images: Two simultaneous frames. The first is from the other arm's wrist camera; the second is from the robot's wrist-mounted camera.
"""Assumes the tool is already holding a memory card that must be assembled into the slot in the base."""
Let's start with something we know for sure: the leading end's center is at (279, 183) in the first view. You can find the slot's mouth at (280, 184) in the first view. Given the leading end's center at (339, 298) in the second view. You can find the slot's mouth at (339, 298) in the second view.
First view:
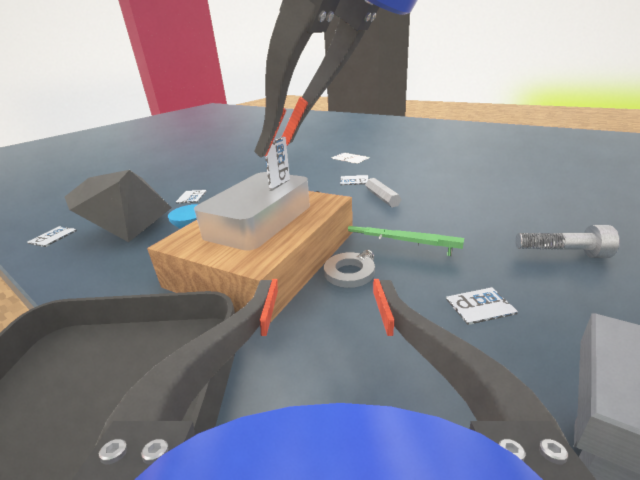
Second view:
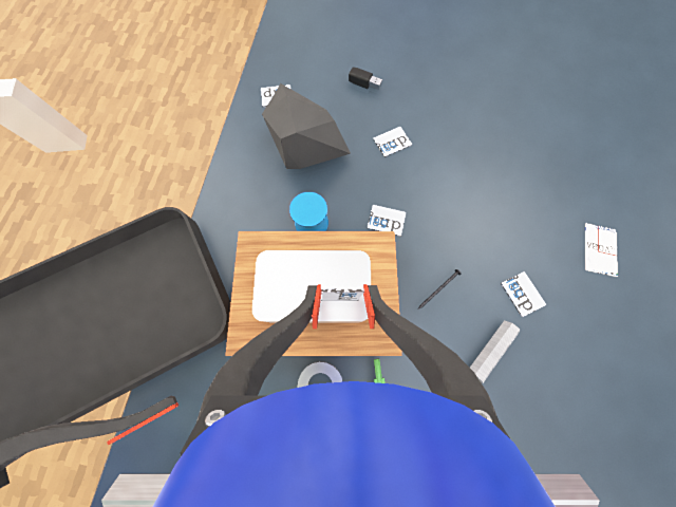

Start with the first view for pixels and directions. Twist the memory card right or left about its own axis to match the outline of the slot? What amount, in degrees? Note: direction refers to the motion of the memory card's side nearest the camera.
0°
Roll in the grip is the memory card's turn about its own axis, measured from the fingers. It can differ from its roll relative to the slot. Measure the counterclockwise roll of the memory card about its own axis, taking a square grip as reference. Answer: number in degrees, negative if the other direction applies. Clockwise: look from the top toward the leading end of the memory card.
0
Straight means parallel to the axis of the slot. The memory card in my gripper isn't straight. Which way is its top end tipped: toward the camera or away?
Away from the camera.
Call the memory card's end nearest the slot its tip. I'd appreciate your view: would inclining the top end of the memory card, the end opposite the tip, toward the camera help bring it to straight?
Yes
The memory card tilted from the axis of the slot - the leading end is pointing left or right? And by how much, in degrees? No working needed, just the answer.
1° left
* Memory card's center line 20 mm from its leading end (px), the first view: (276, 156)
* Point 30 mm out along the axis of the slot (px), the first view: (274, 144)
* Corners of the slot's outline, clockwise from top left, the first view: (268, 190), (287, 178), (290, 179), (272, 191)
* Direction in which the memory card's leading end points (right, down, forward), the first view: [0.06, 0.90, 0.44]
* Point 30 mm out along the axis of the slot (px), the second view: (340, 292)
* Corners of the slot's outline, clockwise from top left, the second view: (321, 296), (358, 296), (358, 300), (321, 300)
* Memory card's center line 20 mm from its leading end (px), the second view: (341, 293)
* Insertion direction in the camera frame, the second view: [0.00, 0.28, 0.96]
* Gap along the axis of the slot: 0.8 mm
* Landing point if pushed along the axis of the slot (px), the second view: (339, 299)
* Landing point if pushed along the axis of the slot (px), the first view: (280, 184)
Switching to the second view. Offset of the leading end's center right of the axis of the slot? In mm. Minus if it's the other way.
-0.3
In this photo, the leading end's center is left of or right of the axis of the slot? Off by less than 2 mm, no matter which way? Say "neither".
neither
